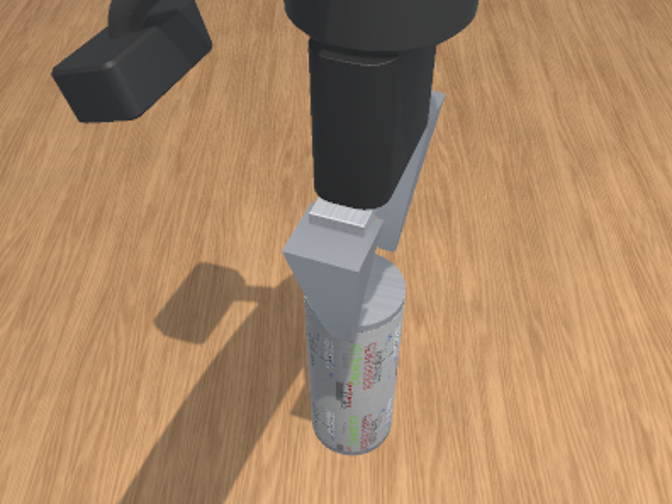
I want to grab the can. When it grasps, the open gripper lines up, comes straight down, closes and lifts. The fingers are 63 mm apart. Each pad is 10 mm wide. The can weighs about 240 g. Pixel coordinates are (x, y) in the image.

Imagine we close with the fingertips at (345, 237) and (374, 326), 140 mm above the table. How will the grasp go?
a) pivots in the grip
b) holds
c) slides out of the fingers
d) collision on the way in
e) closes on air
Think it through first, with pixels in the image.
Way in: clear.
Between the pads: nothing. They close 6 mm short of it.
Answer: e
